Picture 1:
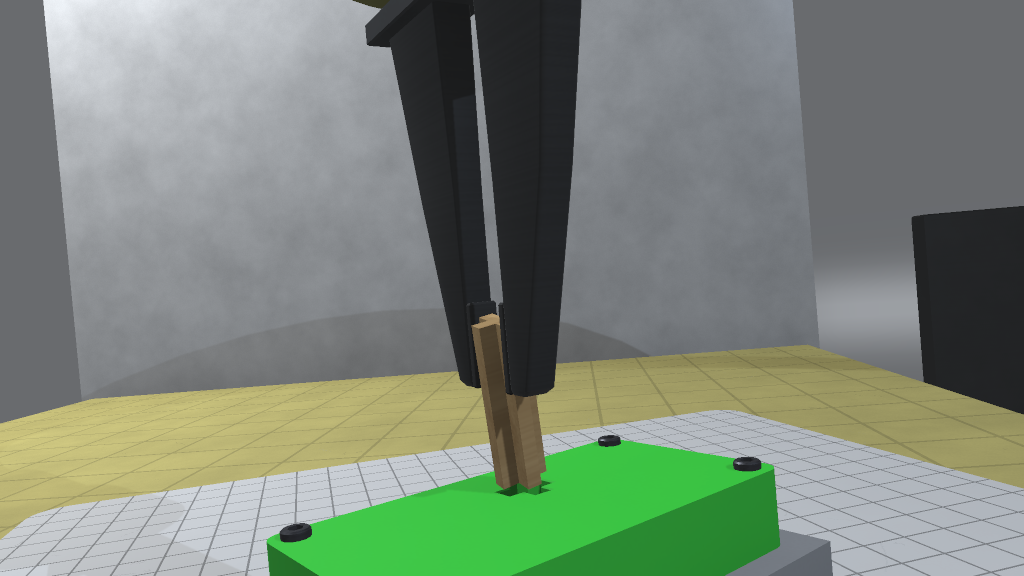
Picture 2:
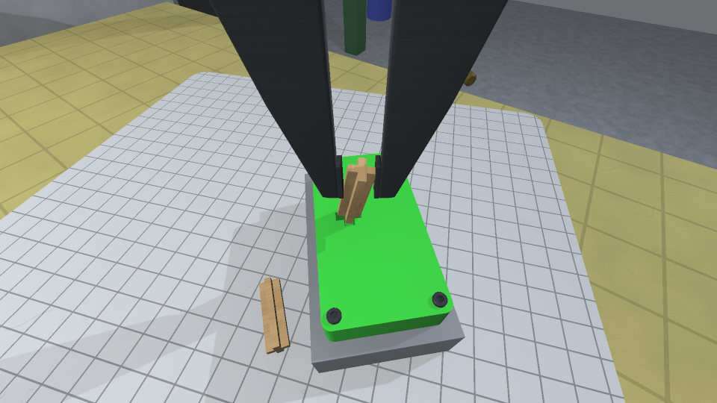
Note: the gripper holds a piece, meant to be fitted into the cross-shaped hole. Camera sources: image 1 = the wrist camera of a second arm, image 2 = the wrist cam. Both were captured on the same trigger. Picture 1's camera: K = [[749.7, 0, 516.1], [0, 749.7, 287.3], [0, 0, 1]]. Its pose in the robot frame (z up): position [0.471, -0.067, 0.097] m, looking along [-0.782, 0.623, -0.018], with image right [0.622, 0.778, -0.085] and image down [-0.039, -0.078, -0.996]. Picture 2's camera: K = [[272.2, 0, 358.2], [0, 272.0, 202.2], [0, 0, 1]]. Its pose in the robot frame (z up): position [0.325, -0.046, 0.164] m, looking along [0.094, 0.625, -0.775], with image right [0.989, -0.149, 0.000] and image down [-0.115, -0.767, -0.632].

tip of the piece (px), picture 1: (521, 477)
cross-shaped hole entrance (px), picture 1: (525, 486)
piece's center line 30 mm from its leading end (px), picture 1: (503, 356)
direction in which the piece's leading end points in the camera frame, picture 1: [0.13, 0.96, 0.24]
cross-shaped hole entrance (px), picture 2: (348, 214)
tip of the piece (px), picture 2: (348, 213)
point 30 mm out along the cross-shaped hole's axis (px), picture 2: (346, 174)
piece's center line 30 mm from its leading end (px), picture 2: (358, 181)
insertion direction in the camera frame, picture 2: [0.00, 0.63, 0.78]
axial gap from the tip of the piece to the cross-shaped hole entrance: 2.5 mm
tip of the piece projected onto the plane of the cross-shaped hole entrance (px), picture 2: (349, 216)
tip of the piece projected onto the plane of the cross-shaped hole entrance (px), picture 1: (522, 487)

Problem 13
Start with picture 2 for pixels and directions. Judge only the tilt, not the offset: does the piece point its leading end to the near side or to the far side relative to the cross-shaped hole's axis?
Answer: far side

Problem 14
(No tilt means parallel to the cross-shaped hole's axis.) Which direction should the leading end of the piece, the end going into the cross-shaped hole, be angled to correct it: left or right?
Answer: right

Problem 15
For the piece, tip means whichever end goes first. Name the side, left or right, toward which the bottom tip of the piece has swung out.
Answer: left

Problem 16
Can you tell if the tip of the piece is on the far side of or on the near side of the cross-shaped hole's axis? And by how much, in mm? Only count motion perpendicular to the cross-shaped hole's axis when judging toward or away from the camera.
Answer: near side, 0.9 mm

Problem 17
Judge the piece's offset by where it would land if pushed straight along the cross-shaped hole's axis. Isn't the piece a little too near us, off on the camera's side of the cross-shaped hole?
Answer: Yes

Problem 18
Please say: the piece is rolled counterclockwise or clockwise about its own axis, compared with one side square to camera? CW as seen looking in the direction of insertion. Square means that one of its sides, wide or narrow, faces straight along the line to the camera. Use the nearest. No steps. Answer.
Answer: counterclockwise

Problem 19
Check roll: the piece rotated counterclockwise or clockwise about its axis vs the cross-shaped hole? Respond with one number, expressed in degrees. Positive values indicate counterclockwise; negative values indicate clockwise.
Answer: -9

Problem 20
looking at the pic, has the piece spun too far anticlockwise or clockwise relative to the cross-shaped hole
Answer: clockwise

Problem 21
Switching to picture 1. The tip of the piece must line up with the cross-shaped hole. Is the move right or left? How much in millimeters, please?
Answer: right, 0.7 mm

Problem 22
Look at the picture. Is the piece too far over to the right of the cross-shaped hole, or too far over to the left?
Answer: left

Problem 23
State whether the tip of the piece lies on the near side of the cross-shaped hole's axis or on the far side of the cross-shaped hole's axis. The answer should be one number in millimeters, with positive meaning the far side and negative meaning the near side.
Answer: -0.6
